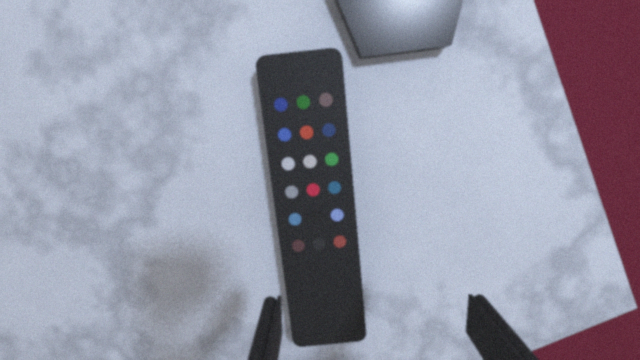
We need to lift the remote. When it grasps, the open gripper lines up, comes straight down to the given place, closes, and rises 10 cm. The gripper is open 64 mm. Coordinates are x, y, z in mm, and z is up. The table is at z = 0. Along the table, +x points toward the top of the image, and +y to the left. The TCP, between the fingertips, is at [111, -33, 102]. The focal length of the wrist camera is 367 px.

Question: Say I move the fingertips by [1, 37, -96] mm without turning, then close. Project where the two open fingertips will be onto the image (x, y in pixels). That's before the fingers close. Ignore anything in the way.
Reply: [236, 223] and [343, 222]

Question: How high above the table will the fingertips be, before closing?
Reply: 6 mm

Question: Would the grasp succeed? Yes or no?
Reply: No

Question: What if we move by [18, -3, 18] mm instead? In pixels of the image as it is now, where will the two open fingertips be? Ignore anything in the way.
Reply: [283, 295] and [505, 293]

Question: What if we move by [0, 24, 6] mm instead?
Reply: [208, 324] and [401, 322]

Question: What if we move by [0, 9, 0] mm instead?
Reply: [256, 314] and [441, 312]
